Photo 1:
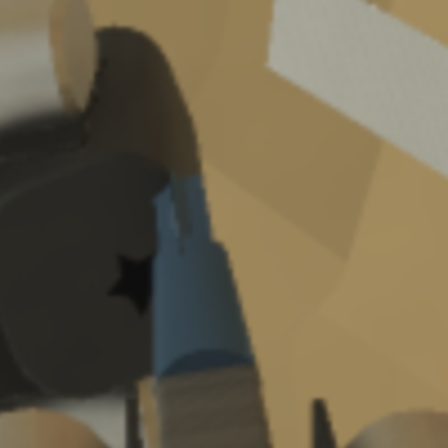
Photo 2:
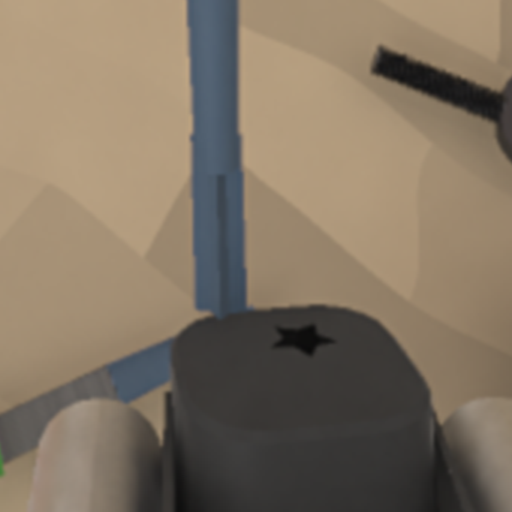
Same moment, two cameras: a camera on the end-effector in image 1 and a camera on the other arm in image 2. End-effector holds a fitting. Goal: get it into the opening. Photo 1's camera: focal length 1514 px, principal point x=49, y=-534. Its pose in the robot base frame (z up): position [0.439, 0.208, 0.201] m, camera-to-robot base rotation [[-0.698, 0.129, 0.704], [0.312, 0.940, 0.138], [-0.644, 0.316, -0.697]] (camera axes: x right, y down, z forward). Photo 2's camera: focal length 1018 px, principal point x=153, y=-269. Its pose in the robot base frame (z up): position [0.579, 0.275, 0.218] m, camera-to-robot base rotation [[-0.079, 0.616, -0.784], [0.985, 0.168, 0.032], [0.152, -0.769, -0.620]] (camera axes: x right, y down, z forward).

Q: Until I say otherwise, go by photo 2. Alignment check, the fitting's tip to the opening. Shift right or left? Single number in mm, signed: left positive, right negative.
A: -7.2

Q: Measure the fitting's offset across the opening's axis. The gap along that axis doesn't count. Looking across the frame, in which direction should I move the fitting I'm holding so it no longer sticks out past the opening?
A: To the right.

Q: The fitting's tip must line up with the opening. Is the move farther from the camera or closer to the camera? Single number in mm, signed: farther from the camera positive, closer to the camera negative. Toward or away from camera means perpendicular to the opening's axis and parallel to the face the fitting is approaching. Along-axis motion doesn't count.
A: -5.4

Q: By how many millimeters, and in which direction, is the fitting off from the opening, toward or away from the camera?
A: 5.4 mm away from the camera

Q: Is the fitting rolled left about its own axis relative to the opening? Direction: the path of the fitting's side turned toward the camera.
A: Yes

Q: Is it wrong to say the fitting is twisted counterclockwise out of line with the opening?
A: Yes

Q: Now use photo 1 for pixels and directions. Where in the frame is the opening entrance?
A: x=139, y=281

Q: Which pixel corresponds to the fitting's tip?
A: x=182, y=192

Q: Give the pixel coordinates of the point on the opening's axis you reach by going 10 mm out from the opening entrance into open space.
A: x=142, y=339

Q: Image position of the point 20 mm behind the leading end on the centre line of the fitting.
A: x=197, y=304

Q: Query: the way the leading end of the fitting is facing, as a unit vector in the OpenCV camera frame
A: [0.03, 0.04, 1.00]

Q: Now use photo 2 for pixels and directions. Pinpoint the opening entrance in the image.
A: x=301, y=339

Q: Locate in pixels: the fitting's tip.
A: x=221, y=307

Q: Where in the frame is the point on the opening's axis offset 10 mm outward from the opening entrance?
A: x=297, y=221

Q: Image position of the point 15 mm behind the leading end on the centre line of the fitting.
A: x=216, y=143

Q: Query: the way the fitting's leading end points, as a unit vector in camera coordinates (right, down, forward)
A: [0.02, 1.00, -0.10]

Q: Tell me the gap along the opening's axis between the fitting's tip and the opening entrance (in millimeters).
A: 0.2

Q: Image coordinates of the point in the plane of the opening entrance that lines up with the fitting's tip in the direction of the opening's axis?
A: x=221, y=309

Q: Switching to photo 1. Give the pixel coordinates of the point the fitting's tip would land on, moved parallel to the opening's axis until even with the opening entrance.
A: x=182, y=192

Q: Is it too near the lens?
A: Yes
